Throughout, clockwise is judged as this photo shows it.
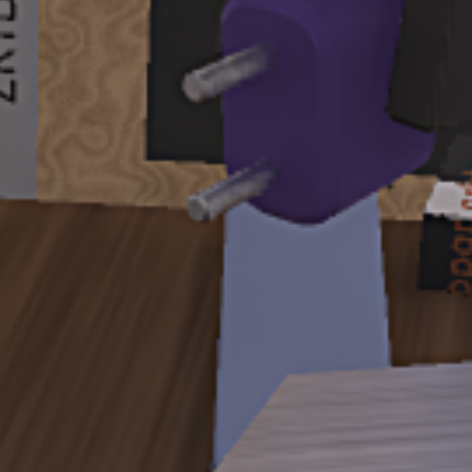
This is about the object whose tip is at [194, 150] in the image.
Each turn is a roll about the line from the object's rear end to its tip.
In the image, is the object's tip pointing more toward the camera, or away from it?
Toward

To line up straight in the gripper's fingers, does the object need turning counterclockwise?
No
